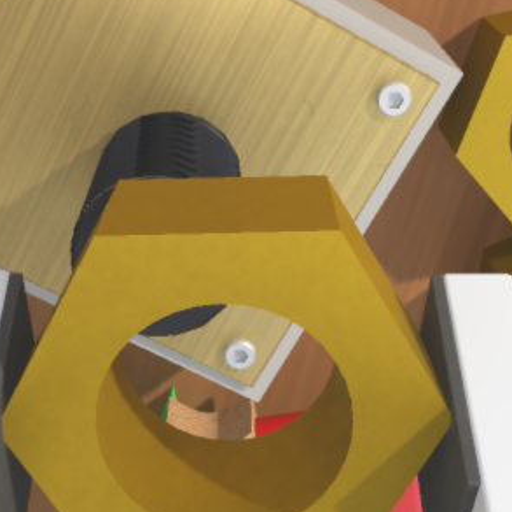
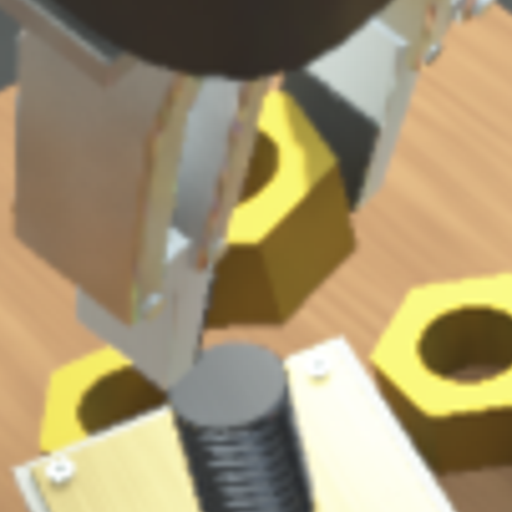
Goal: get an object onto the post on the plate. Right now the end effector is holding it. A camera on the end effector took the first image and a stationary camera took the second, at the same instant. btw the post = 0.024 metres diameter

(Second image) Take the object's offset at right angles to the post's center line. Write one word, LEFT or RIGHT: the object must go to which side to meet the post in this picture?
LEFT
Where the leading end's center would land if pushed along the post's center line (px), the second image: (261, 350)
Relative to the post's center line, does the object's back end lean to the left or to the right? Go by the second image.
Left
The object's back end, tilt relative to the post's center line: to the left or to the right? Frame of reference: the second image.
Left
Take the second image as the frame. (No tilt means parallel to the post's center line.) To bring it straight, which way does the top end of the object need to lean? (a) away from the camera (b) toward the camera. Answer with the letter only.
b
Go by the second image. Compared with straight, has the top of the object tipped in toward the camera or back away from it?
It has tipped 2 degrees back away from the camera.
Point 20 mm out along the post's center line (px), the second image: (207, 308)
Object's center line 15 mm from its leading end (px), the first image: (225, 400)
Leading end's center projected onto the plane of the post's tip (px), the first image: (229, 261)
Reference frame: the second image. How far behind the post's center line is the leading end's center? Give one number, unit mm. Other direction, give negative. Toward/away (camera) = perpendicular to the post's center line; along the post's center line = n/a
6.5
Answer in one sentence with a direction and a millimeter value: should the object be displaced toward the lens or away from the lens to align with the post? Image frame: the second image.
It should be displaced 6.5 mm toward the lens.
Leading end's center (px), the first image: (228, 342)
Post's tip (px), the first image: (155, 261)
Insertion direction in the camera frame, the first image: [-0.01, -0.43, 0.90]
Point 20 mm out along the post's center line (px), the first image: (143, 324)
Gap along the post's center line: 24.9 mm
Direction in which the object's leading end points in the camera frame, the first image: [0.00, -0.38, 0.93]
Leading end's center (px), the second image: (237, 254)
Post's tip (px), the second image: (227, 384)
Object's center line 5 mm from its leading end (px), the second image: (231, 233)
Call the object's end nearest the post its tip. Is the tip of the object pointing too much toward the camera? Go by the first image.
No
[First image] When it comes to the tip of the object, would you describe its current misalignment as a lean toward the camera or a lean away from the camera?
Away
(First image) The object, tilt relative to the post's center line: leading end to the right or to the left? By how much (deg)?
1° right
